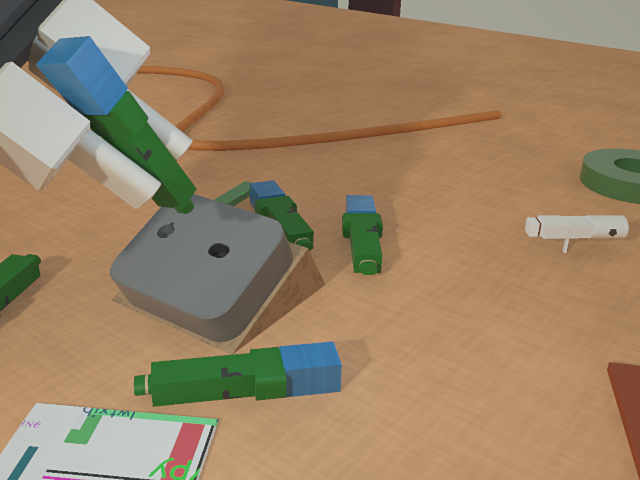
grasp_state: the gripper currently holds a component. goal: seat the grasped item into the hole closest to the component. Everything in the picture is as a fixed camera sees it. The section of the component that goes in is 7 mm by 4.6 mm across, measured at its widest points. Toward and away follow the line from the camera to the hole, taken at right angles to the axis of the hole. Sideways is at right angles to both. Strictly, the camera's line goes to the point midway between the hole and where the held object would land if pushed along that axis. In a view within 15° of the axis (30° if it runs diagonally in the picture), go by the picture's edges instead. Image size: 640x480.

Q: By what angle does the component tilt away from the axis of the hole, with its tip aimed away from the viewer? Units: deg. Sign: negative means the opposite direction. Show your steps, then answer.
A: If it were straight, the component would be seen about 49° from end-on
It's seen about 55° from end-on
Its rear end leans 55 - 49 = 6° away from the viewer, so its tip points toward the viewer
=> -6
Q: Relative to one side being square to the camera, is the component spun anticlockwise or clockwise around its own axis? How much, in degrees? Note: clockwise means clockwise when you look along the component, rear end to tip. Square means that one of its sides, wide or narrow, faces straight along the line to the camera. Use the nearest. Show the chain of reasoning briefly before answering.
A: Across its tip, its midline runs from [182, 213] to [189, 202]
Square to the camera, that would run from [179, 212] to [191, 203]
So it's rolled about 31° anticlockwise
=> 31 degrees anticlockwise
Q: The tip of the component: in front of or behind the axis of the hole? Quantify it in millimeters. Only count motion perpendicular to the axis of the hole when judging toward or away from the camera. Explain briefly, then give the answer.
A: Tip at [185, 208], hole at [218, 250]
Gap along the axis ≈ 28.6 mm
Pushed straight in, it lands at [215, 263]
Its miss has a component of 9.6 px toward the viewer
Scale that way ≈ 2.01 px/mm
Offset = 9.6 / 2.01 = 4.8 mm
=> 4.8 mm in front
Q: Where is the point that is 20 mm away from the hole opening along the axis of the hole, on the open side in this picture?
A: [199, 212]
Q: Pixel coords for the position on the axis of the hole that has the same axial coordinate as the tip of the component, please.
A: [190, 195]
